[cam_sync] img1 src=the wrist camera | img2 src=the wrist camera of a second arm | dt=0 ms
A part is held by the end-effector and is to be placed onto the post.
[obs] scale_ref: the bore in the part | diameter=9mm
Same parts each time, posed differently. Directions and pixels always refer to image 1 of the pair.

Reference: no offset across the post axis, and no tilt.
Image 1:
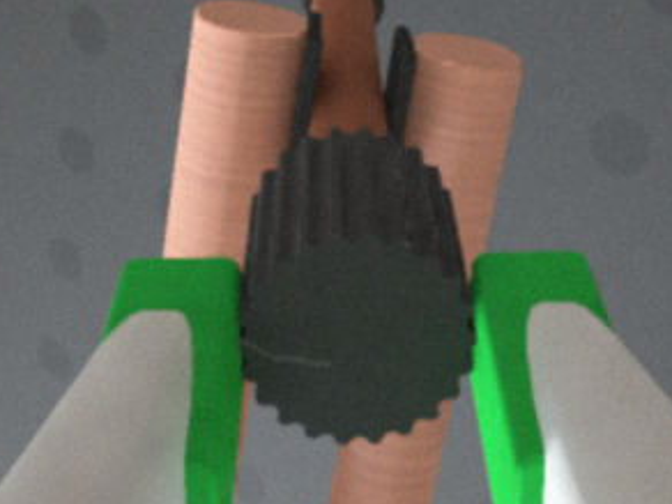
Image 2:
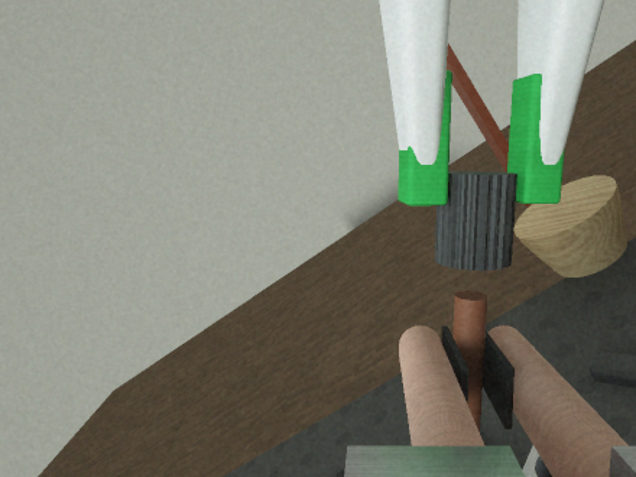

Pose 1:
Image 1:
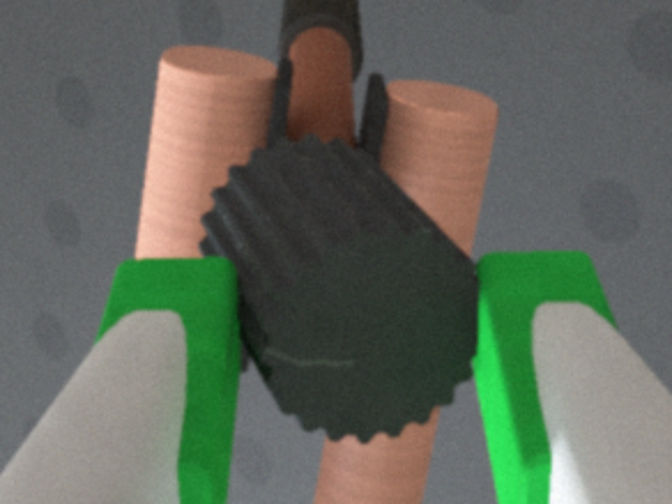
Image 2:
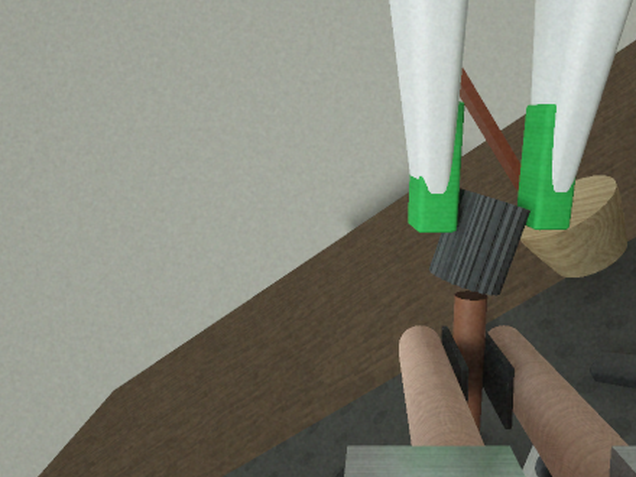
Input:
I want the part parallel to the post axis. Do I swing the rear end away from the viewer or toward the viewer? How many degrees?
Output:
0.3° toward
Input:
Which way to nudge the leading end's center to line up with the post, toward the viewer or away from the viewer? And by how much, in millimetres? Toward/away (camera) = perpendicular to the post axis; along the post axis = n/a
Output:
1.1 mm away
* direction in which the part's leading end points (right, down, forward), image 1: [-0.34, -0.35, 0.87]
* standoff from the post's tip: 3.6 mm
